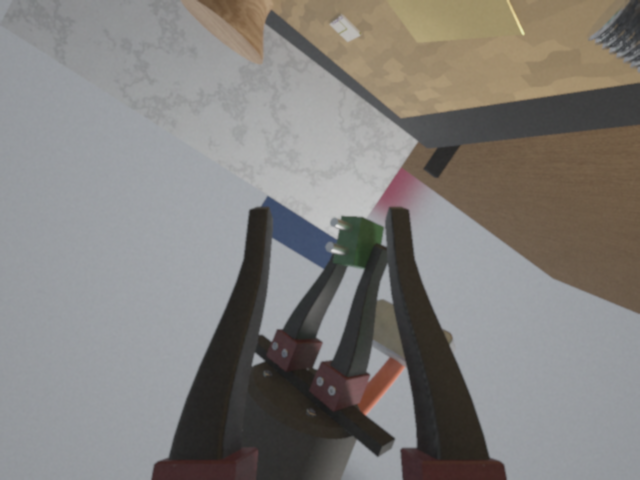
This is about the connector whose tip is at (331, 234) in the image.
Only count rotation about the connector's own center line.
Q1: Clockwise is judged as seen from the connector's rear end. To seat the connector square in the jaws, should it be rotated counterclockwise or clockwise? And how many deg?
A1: 14° counterclockwise
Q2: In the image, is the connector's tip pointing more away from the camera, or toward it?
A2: Toward
